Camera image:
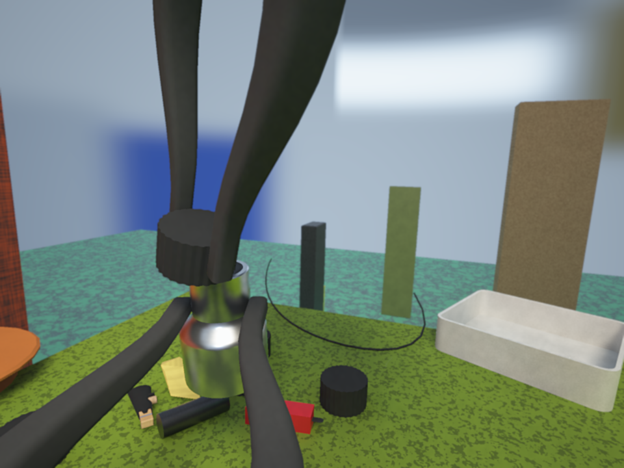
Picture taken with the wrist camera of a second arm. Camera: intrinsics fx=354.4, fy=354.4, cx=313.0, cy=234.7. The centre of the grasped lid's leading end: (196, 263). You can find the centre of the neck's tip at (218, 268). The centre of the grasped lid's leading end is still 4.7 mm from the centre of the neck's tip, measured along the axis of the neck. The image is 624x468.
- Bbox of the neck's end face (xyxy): [188, 258, 247, 280]
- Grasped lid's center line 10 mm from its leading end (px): (199, 242)
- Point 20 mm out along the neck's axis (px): (214, 223)
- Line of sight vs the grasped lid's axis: 56°
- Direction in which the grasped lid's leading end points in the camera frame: [-0.24, 0.87, 0.44]
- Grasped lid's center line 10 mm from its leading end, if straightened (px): (194, 239)
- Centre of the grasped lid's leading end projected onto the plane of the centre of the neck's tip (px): (198, 274)
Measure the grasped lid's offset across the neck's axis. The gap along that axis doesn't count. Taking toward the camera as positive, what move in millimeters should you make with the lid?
-3.2 mm
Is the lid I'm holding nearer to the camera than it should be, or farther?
It's nearer than it should be.
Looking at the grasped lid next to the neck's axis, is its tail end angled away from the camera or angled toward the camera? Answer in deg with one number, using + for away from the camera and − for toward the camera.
-14
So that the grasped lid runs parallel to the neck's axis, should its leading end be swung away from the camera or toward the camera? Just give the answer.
Toward
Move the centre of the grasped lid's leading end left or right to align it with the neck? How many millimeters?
Right, 8.2 mm
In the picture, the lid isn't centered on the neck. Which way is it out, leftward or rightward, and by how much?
Leftward, 8.2 mm
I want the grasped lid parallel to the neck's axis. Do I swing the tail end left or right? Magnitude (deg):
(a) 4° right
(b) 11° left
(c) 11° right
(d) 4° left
b
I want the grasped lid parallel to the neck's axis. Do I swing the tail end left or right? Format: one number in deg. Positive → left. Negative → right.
+11
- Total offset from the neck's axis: 8.8 mm
